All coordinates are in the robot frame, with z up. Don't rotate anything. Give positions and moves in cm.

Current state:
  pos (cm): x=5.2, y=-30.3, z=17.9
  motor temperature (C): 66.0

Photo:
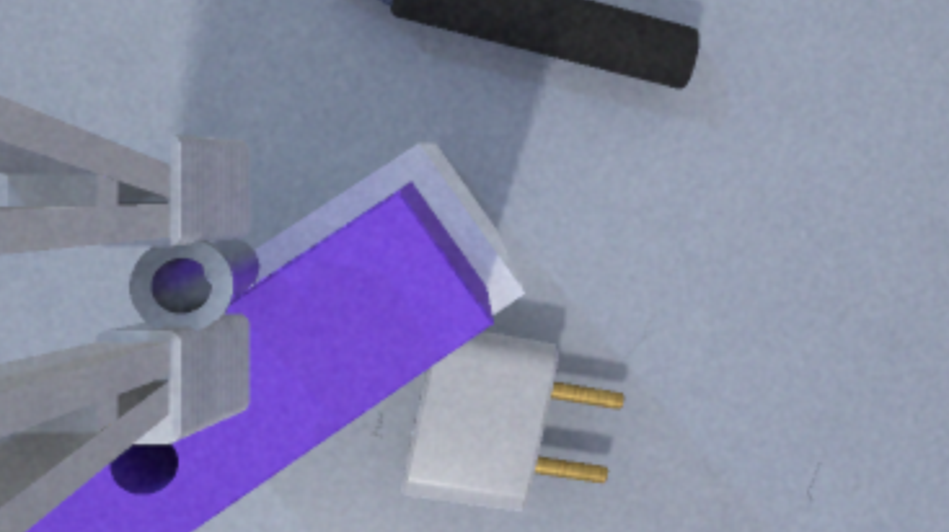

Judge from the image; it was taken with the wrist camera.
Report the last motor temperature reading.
66.0 C

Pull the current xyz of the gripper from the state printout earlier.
x=5.2, y=-30.3, z=17.9

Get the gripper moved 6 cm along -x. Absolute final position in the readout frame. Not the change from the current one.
x=-0.8, y=-30.3, z=17.9
